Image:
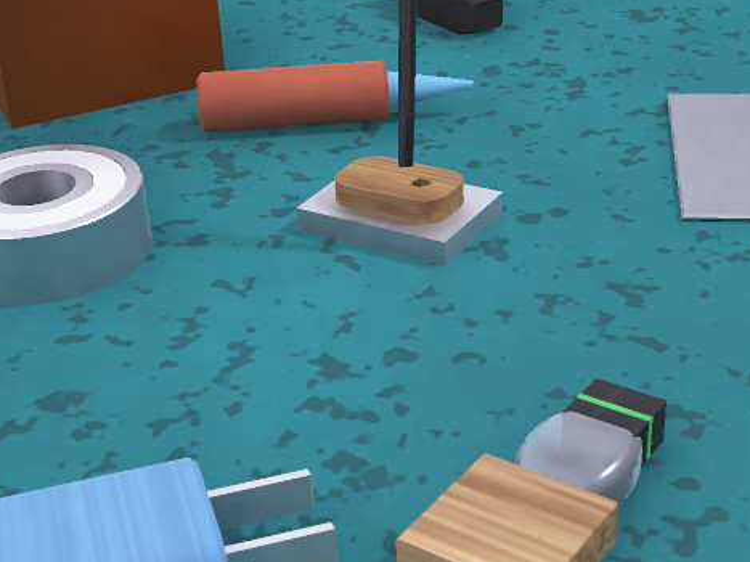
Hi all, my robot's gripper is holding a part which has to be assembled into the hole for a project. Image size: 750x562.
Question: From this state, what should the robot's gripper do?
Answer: Tilt the part's back end 2.8° left and 15.3° toward the camera, pivoting on its tip. Turn it 6.9° counterclockwise, as seen from its back end. Move the part 3 mm right and 7 mm away from the camera. Then push it straight in.
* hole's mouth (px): (420, 182)
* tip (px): (405, 166)
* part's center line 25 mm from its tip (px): (407, 38)
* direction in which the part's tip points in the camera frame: [0.01, 0.96, 0.27]
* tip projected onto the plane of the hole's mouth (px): (407, 197)
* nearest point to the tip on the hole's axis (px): (419, 151)
